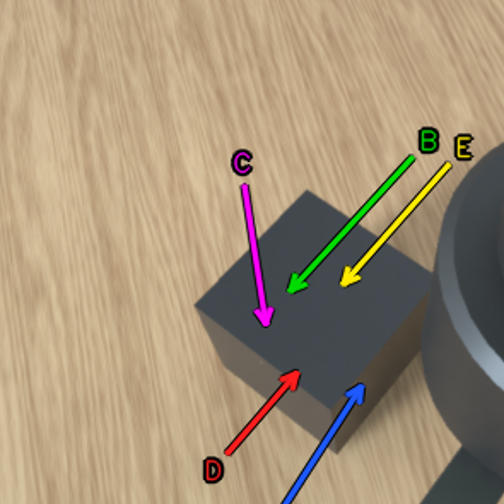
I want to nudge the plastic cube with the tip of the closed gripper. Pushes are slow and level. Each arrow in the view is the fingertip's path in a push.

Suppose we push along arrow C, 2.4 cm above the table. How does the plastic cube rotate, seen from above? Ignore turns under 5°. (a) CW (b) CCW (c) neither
b
